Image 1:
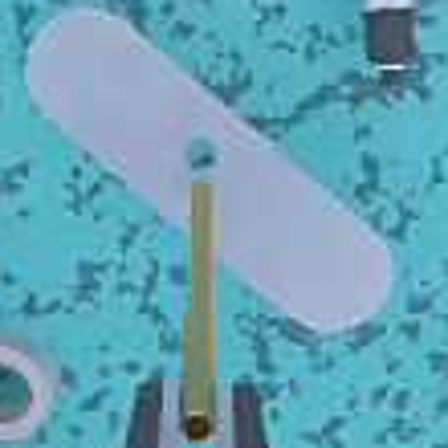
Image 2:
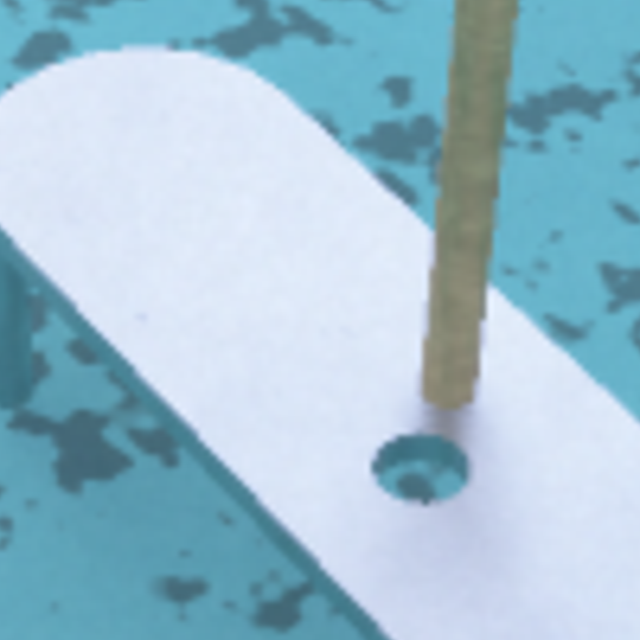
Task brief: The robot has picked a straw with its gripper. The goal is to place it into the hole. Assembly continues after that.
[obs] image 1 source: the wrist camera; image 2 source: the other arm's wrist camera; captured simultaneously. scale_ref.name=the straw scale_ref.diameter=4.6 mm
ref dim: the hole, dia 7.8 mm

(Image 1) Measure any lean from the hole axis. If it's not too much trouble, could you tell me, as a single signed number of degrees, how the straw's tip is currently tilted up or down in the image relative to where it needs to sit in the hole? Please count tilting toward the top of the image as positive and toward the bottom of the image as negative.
+4°

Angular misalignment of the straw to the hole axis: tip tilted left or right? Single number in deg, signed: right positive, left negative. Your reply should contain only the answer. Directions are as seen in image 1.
1

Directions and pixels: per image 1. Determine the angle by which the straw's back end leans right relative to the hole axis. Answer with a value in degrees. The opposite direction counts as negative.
-1

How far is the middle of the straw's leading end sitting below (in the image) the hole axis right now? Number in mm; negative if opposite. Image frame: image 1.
8.4
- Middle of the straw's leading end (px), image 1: (201, 189)
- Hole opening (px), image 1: (202, 154)
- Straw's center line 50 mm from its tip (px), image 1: (200, 258)
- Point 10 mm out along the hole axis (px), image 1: (202, 160)
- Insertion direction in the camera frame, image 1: [-0.04, 0.01, 1.00]
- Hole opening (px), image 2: (421, 468)
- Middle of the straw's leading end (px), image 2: (447, 390)
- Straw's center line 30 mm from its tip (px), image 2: (478, 81)
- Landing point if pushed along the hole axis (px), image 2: (447, 396)
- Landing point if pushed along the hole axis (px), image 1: (201, 188)

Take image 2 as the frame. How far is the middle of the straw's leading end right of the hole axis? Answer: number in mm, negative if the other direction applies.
1.8

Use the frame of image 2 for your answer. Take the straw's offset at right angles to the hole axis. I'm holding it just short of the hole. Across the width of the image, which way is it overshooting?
To the right.
